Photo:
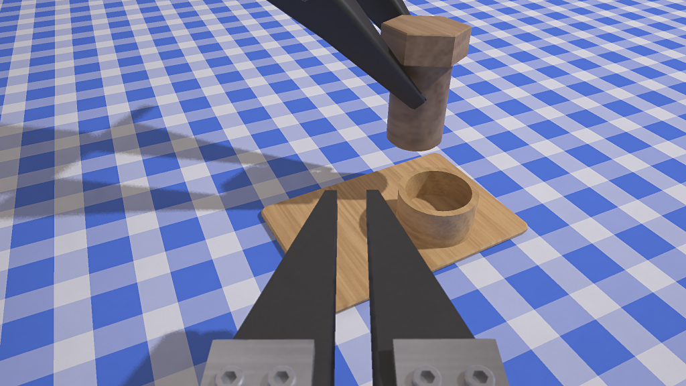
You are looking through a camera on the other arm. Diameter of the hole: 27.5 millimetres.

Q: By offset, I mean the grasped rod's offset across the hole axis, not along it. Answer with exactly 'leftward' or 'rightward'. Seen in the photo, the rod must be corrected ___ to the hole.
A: rightward
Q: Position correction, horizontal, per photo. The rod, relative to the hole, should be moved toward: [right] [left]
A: Right
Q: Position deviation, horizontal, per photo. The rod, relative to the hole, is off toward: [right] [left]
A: Left
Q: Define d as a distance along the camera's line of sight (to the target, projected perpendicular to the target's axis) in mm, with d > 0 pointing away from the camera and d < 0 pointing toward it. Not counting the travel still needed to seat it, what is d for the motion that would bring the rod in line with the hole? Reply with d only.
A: -27
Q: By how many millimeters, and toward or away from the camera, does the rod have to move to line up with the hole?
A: 27 mm toward the camera.
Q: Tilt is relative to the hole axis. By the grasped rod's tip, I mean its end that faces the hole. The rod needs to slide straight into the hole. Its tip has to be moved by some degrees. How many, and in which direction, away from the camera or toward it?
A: 6 degrees, away from the camera.
